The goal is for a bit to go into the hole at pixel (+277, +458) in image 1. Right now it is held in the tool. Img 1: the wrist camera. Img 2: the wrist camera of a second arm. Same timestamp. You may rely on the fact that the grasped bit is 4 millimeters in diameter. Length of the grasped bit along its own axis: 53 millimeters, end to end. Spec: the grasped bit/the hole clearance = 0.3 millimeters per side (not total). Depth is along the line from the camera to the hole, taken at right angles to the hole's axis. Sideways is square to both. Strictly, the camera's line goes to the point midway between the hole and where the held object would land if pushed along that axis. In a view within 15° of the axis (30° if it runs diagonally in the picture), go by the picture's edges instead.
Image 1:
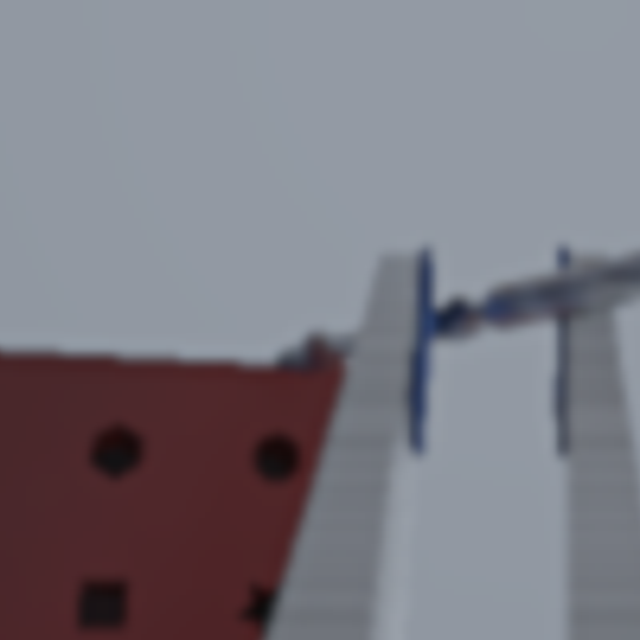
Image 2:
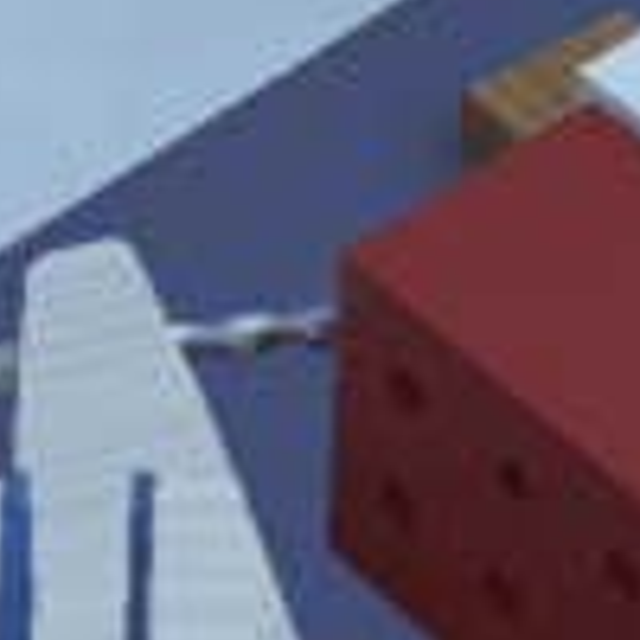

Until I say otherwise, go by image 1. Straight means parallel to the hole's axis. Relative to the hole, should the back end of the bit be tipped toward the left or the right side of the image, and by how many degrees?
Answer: Toward the left side, 29 degrees

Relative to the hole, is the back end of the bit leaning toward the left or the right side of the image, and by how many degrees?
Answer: Toward the right side, 29 degrees

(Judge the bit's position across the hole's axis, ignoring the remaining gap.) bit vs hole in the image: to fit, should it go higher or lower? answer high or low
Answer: low

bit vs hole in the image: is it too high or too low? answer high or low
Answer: high

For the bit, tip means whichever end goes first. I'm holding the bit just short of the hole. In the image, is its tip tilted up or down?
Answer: Up

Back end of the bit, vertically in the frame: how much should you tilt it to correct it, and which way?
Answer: 2°, up
